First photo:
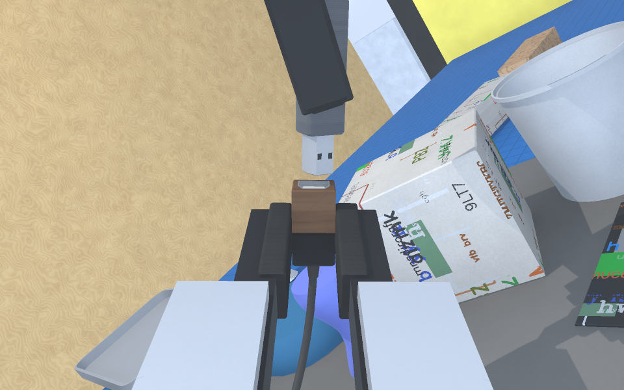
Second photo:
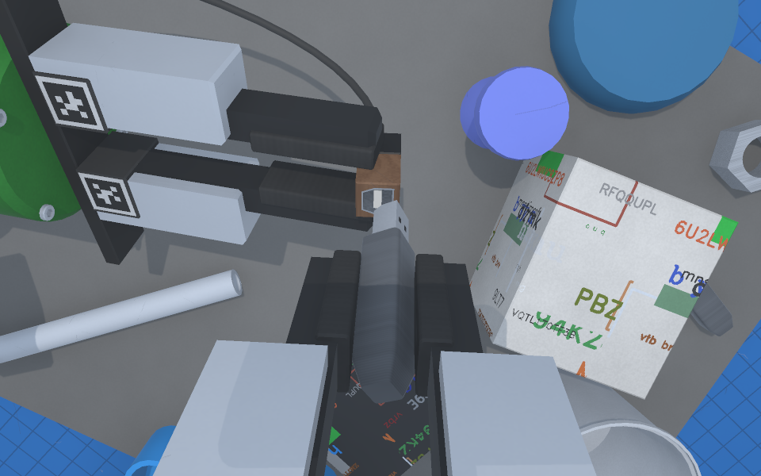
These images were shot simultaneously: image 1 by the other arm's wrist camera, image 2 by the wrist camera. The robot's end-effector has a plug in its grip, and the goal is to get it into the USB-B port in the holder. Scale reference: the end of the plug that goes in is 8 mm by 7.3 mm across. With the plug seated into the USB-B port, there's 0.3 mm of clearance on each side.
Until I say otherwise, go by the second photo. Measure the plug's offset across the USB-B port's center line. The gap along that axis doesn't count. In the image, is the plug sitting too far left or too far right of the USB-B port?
Right
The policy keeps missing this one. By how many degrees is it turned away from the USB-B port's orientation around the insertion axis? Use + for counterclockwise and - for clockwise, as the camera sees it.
26°
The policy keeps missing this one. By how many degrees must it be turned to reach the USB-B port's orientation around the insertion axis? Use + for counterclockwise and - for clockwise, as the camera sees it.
-26°
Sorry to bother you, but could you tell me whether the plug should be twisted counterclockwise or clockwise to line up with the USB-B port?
Clockwise
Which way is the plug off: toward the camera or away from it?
Away from the camera, 1.5 mm.
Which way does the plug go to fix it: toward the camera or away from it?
Toward the camera, 1.5 mm.
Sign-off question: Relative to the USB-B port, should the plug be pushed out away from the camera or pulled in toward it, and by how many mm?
In toward the camera, 1.5 mm
